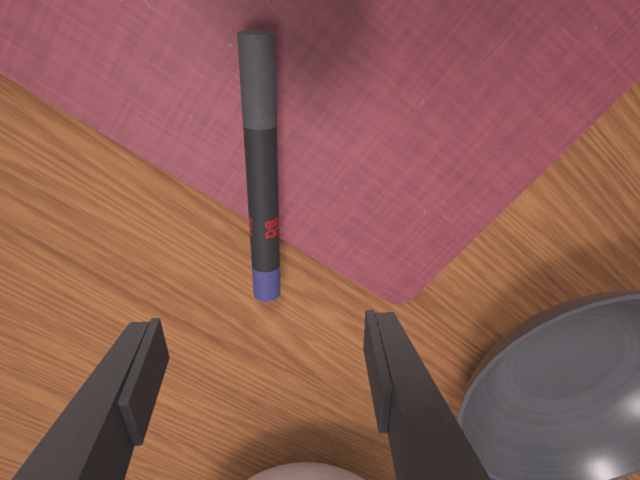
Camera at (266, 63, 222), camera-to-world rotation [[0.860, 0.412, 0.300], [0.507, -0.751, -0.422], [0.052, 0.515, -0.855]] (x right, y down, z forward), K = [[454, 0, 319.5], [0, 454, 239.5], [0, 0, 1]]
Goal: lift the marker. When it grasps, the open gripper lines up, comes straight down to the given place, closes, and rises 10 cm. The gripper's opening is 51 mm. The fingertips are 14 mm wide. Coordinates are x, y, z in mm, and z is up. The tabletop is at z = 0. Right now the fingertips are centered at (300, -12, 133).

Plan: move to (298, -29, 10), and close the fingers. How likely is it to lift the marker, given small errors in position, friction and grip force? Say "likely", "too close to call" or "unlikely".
too close to call
